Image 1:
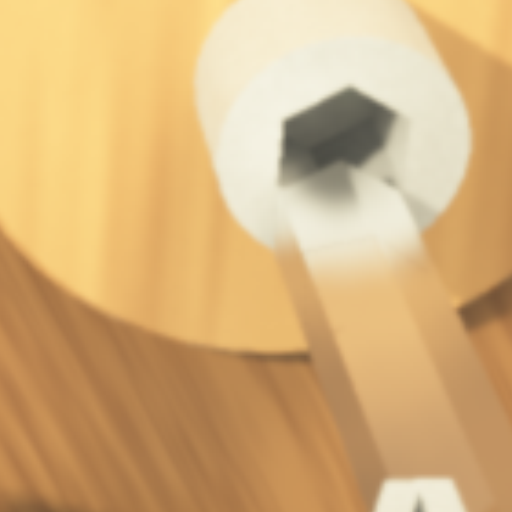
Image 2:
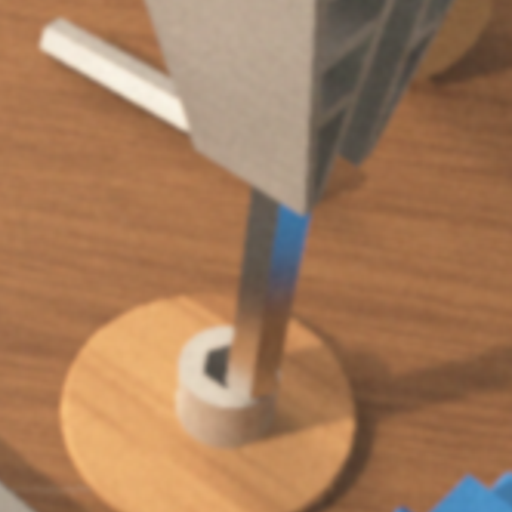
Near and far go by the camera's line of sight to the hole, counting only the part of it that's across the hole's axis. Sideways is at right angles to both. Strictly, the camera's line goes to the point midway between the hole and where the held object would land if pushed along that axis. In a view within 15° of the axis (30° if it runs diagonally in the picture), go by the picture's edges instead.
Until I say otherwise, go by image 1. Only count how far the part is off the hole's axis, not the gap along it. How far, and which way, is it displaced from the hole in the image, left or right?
2 mm left

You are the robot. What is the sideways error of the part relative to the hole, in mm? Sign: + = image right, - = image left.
-2 mm

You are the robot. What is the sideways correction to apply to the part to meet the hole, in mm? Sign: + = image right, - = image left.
+2 mm

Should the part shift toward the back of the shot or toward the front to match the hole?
Toward the front

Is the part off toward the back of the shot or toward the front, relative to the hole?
Toward the back

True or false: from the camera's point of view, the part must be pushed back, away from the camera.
False
